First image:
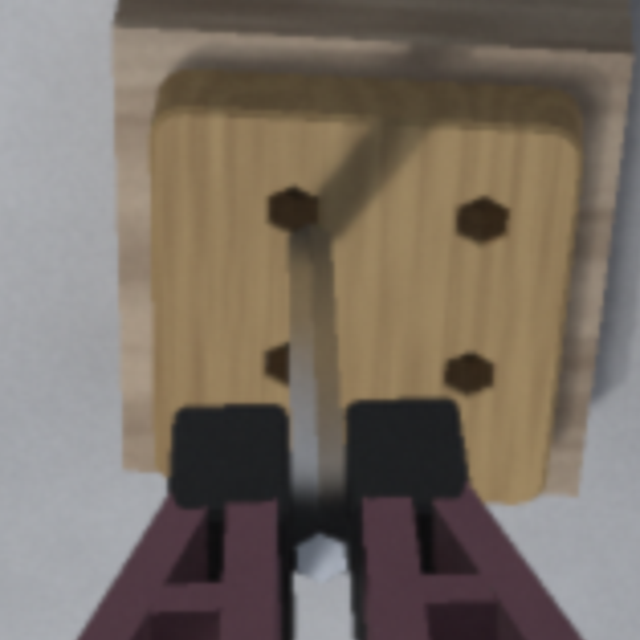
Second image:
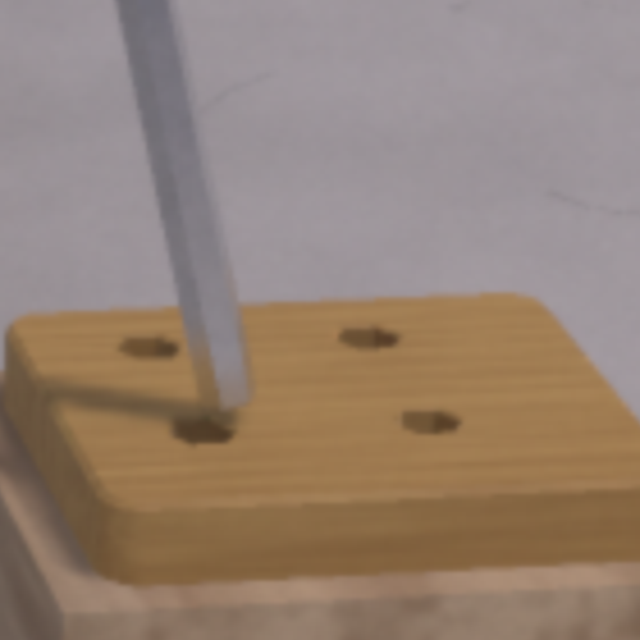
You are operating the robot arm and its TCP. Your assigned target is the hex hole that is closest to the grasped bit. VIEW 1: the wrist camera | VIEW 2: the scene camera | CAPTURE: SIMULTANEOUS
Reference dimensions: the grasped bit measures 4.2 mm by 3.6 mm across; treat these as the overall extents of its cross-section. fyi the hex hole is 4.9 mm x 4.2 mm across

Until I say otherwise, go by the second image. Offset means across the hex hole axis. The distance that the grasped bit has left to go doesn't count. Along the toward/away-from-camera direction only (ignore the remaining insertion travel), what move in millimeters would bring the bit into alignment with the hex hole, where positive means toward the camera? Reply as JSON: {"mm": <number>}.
{"mm": 2}

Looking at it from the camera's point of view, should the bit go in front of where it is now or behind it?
front

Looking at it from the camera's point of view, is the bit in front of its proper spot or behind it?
behind

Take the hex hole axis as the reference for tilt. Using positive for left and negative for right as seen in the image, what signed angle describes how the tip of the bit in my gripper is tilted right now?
-14.0°

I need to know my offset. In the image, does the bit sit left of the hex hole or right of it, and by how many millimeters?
Right of it, 2 mm

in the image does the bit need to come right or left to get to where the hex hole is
left

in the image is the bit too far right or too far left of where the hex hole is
too far right
